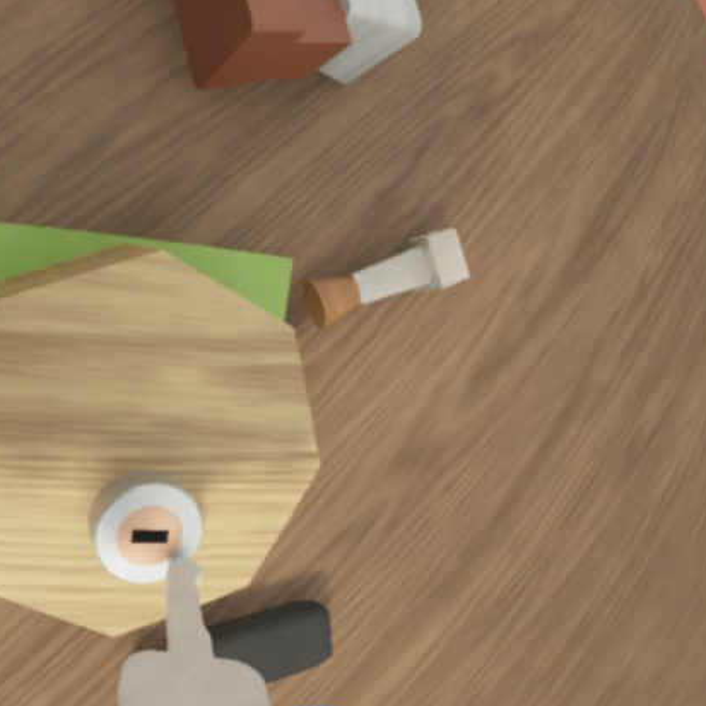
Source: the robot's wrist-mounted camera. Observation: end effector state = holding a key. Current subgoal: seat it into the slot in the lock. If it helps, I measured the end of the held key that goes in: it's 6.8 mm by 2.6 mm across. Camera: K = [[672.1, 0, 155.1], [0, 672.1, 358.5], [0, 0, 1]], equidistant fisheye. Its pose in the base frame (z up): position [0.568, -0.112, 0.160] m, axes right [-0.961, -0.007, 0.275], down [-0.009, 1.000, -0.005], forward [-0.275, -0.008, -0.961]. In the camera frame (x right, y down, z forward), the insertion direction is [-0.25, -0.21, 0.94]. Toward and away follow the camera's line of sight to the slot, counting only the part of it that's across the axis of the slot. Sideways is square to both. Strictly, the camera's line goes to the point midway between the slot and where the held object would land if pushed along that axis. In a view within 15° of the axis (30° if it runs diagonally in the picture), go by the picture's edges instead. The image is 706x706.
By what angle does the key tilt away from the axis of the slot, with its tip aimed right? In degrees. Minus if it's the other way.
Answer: 15
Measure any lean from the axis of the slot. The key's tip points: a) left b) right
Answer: b
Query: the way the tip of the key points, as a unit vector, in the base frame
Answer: [-0.26, -0.29, -0.92]
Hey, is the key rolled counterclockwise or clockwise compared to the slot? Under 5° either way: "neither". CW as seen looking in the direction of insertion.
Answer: neither
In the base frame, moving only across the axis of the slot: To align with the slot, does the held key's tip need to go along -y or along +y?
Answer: -y
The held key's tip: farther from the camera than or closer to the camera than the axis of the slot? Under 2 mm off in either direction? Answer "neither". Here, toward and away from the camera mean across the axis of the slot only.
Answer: Farther
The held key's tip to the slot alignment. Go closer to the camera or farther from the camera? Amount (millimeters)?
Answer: 8.3 mm closer
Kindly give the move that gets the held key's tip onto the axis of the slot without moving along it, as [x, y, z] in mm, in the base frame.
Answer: [6.7, -5.5, 1.1]
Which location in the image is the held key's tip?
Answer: (184, 563)
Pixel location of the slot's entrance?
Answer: (150, 536)
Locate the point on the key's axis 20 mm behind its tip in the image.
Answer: (188, 629)
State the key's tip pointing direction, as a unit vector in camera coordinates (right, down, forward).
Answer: [0.00, -0.28, 0.96]
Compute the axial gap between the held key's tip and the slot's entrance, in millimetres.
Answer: 1.2
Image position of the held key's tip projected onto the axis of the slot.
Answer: (151, 539)
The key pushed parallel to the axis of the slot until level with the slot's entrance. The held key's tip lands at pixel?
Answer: (182, 560)
